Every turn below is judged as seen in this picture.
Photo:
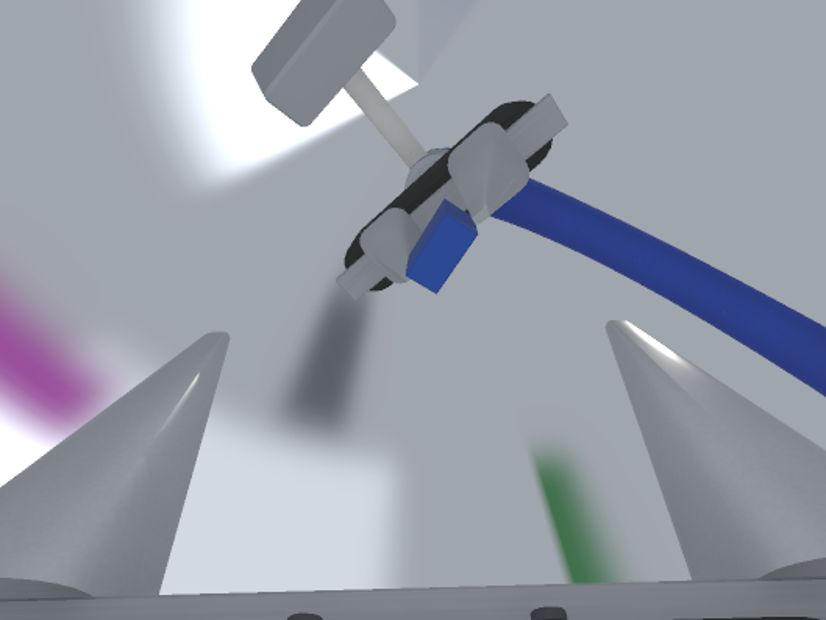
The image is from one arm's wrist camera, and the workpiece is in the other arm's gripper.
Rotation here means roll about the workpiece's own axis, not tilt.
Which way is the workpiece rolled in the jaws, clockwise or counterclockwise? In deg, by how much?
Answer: Counterclockwise, 18°
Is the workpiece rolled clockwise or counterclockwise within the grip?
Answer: Counterclockwise
